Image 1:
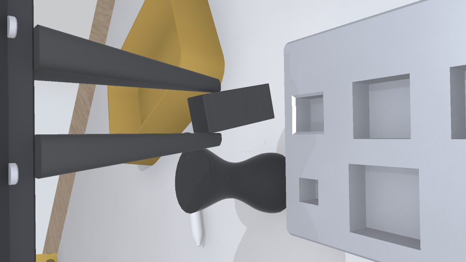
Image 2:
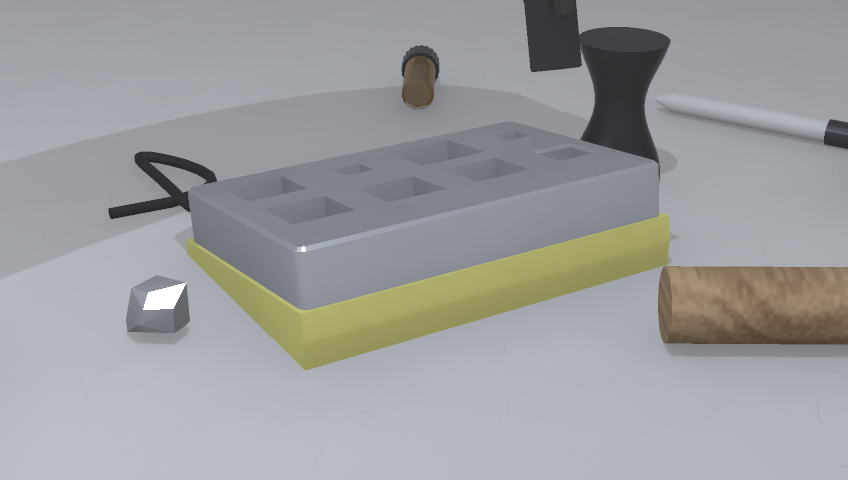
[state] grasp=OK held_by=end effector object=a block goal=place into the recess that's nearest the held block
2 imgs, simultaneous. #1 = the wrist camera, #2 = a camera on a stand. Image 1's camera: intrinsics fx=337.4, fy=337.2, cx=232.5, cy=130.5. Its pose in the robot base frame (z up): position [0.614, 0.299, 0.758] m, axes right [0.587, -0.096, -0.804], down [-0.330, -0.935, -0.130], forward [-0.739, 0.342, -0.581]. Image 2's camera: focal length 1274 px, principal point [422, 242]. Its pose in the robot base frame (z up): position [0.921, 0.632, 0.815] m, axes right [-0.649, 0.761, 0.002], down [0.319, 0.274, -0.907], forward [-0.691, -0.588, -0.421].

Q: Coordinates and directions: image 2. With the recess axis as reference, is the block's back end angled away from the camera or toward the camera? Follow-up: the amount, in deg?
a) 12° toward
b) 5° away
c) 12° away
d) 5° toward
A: c

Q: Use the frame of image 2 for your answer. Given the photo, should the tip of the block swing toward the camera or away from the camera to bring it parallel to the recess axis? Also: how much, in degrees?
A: away, 12°

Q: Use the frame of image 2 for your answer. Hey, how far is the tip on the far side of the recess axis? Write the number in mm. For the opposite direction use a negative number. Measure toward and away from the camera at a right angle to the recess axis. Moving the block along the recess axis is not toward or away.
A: -6.7

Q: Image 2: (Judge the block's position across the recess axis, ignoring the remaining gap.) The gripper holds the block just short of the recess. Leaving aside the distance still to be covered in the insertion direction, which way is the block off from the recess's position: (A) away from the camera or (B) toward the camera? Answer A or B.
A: B

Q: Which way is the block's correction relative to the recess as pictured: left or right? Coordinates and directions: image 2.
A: Right

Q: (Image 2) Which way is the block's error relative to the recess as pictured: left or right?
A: Left

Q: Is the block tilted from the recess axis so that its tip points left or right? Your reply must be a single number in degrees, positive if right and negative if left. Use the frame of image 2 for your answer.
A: 3

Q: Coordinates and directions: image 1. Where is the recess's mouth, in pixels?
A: [307, 113]

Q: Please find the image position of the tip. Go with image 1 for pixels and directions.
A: [262, 102]

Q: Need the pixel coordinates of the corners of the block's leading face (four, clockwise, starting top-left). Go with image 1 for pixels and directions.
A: [250, 88], [269, 84], [274, 116], [255, 117]

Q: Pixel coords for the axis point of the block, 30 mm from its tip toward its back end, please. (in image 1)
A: [200, 114]

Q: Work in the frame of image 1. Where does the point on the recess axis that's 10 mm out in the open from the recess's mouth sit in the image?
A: [293, 113]

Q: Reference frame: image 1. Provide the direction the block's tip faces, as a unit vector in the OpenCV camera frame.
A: [0.83, -0.20, 0.52]

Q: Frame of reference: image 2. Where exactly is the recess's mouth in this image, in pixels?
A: [565, 151]

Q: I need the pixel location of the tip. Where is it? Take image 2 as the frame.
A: [556, 69]

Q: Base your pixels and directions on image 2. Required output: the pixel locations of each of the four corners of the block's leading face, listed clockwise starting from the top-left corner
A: [532, 72], [552, 69], [579, 67], [559, 69]

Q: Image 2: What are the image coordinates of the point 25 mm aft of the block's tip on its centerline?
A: [550, 5]

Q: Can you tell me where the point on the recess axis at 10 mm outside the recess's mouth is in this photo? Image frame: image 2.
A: [564, 127]

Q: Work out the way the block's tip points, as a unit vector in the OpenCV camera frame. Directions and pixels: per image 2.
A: [0.10, 0.99, 0.11]

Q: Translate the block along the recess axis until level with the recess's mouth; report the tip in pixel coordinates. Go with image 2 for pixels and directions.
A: [559, 155]

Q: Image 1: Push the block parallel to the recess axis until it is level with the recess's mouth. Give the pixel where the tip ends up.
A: [316, 105]
